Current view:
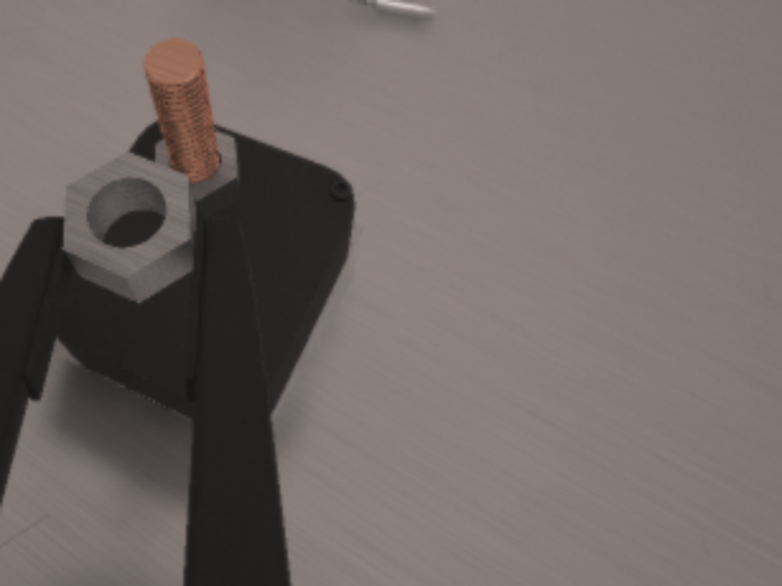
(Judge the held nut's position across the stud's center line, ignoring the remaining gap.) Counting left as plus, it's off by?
14.9 mm
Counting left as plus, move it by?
-14.9 mm
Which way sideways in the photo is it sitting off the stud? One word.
left
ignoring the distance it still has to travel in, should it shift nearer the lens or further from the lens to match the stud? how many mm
further from the lens, 38.5 mm
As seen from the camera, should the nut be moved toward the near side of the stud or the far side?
far
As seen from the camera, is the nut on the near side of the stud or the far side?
near
